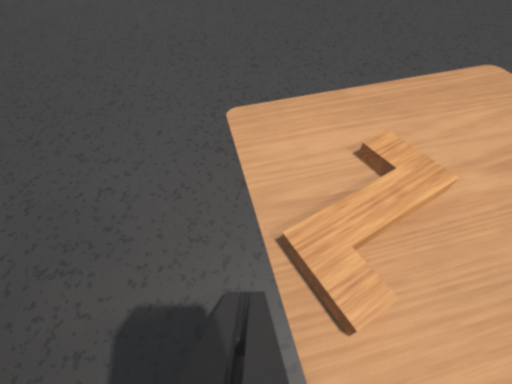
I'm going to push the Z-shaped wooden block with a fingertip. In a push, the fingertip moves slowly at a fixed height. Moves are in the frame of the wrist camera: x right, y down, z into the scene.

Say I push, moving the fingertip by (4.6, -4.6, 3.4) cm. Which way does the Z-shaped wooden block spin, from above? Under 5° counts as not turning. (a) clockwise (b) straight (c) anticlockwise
a
